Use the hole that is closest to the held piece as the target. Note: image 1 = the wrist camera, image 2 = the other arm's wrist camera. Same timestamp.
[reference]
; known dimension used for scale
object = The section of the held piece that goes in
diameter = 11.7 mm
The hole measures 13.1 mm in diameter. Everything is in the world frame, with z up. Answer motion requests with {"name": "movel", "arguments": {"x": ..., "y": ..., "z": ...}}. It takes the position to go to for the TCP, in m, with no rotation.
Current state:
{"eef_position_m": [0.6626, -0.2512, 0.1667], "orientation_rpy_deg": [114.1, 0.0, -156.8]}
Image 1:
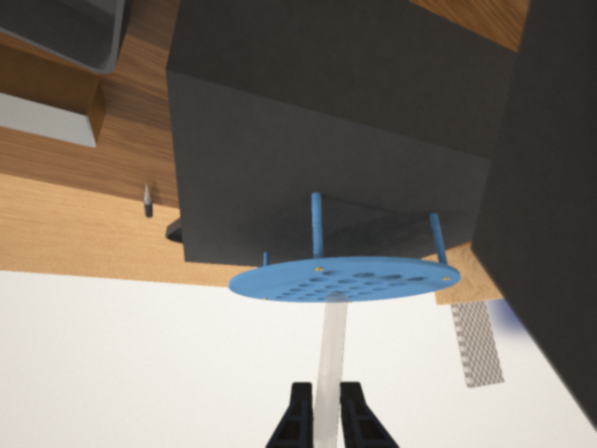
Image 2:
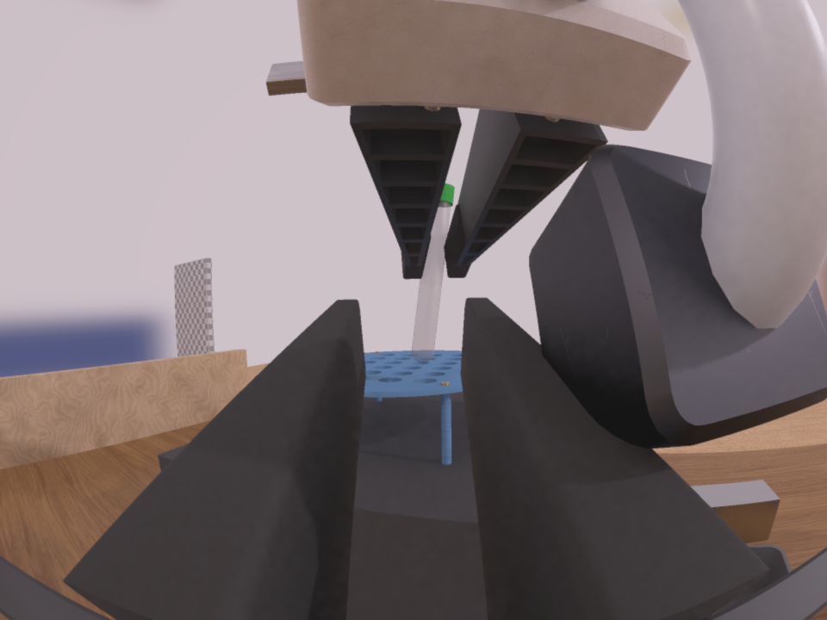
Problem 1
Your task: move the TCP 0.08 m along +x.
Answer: {"name": "movel", "arguments": {"x": 0.7426, "y": -0.2512, "z": 0.1667}}
